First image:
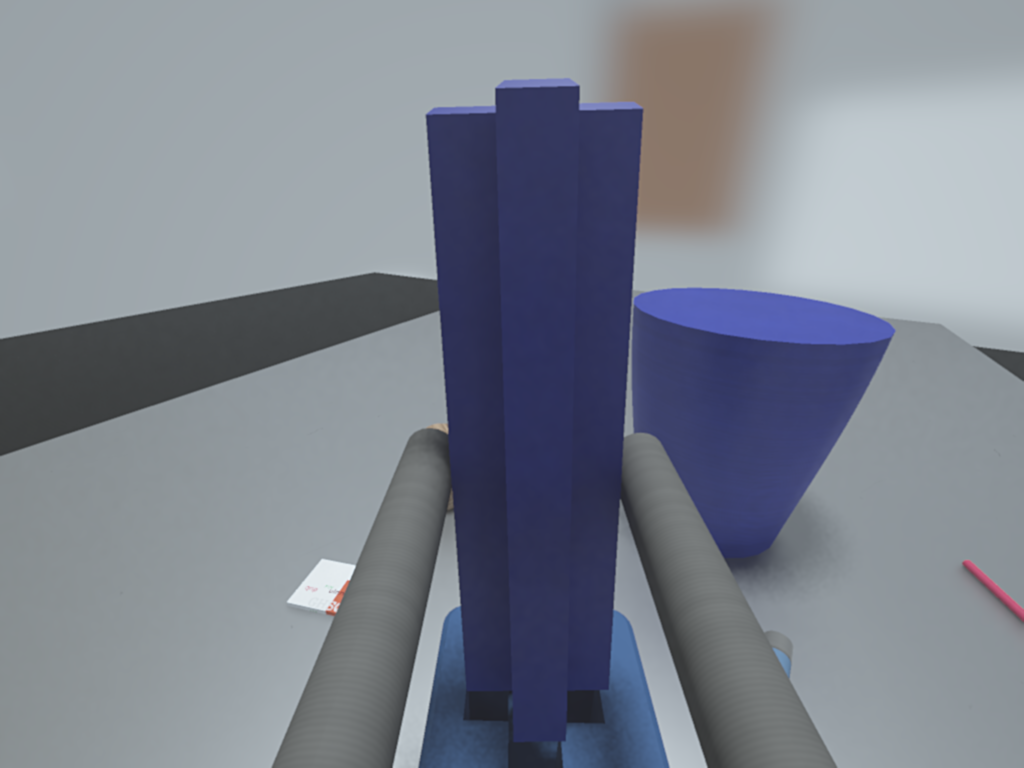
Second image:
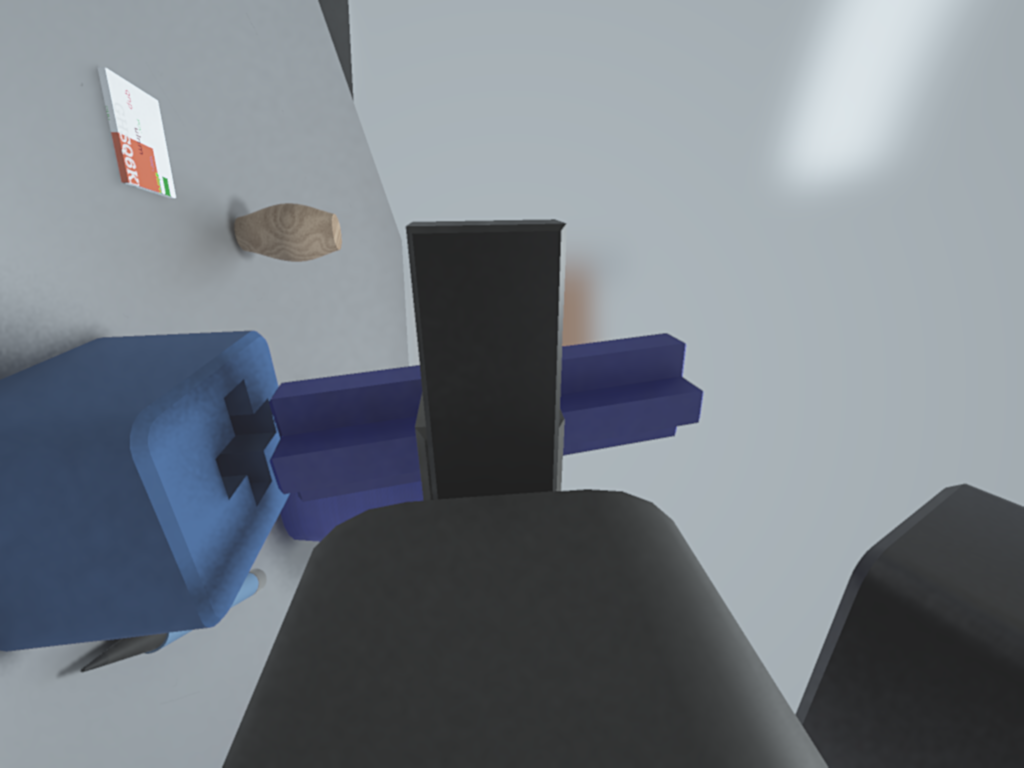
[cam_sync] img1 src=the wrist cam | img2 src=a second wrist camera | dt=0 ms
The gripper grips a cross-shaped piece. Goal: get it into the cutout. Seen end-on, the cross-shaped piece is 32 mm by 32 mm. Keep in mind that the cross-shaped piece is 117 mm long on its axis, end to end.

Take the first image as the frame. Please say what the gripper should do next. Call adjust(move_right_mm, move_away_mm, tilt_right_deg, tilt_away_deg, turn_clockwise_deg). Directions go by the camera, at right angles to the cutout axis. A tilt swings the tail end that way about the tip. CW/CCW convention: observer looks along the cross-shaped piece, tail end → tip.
adjust(-0.4, 1.0, 3, -5, 0)
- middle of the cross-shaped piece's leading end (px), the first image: (536, 672)
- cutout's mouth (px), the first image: (533, 695)
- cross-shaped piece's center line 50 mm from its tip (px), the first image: (535, 486)
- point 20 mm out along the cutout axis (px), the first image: (536, 639)
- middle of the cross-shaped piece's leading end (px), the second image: (287, 443)
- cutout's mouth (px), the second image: (250, 443)
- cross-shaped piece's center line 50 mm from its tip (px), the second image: (468, 416)
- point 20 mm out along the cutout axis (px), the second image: (326, 438)
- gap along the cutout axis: 10.0 mm
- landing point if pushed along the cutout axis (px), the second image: (249, 446)
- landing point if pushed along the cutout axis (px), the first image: (534, 699)
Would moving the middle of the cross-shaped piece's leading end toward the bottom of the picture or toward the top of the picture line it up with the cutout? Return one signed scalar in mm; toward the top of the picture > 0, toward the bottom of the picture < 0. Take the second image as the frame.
0.8
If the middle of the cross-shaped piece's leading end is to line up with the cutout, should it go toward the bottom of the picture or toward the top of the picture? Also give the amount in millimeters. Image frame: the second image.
up, 0.8 mm
